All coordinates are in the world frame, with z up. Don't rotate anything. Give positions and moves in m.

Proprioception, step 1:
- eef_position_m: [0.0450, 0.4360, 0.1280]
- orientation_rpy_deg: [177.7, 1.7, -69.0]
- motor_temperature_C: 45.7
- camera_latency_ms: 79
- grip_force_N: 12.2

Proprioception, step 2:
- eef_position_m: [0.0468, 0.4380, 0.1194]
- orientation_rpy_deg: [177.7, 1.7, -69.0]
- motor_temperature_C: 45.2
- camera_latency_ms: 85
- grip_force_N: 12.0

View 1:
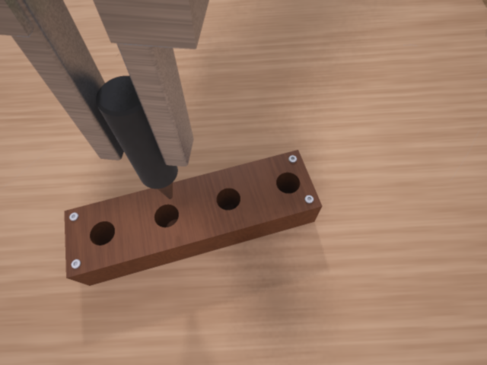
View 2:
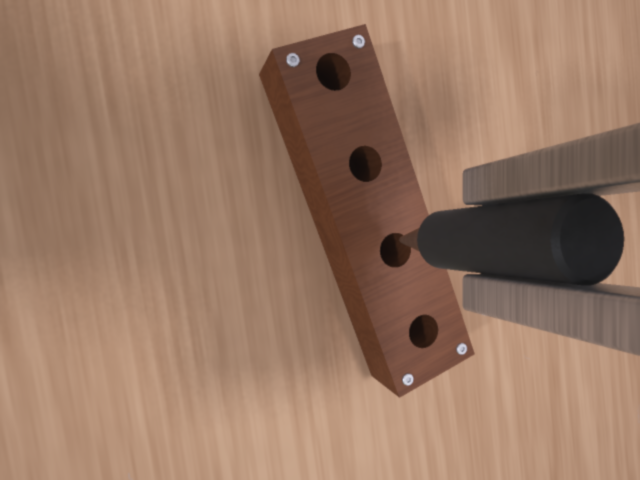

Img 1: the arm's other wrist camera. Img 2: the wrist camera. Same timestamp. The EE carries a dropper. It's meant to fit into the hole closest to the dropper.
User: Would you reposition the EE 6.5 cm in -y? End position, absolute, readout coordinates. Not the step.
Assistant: [0.0468, 0.3730, 0.1194]

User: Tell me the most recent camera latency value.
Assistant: 85 ms

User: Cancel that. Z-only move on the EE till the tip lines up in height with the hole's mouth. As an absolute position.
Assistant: [0.0468, 0.4380, 0.1051]

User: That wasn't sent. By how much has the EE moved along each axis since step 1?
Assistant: [0.0018, 0.0020, -0.0086]
